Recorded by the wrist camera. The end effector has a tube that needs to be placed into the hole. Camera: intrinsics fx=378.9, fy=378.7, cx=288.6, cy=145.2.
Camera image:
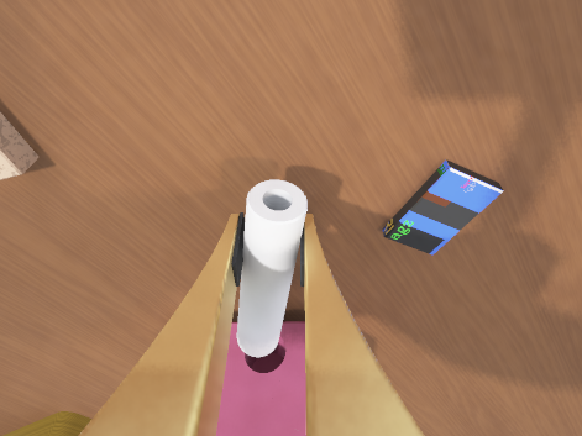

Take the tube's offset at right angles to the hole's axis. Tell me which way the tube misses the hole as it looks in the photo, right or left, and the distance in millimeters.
Left, 1.4 millimeters
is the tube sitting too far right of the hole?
no
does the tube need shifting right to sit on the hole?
yes
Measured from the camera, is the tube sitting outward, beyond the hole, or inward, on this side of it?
Outward
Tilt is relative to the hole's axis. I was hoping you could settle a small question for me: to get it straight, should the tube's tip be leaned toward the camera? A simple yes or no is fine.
Yes
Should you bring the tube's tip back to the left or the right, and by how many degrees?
The right, 10°
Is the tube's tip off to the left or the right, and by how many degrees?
The left, 10°
